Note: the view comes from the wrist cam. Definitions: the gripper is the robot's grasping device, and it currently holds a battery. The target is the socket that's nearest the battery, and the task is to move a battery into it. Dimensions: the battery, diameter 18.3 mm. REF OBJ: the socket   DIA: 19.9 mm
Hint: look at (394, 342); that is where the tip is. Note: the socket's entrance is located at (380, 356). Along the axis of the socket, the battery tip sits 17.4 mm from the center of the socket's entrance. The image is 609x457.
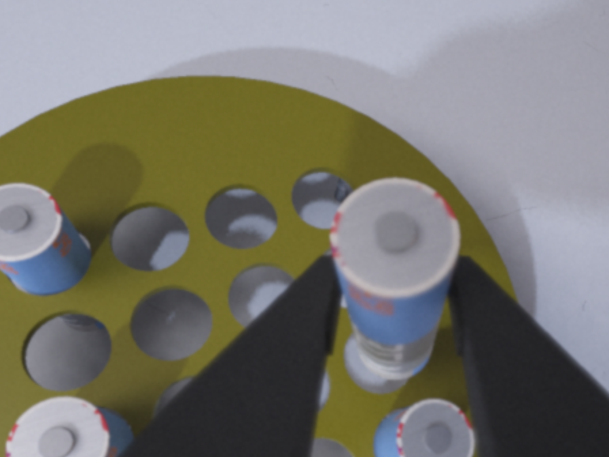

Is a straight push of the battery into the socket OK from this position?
Not yet. Swing the battery's back end 13 degrees right, pivoting on its tip. Then guide it straight in.
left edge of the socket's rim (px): (344, 355)
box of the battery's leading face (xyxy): [357, 307, 432, 379]
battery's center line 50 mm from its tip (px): (395, 271)
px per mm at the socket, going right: 3.6
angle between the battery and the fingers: 47 degrees
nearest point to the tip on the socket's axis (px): (394, 342)
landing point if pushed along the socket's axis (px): (380, 356)
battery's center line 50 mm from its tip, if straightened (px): (463, 277)
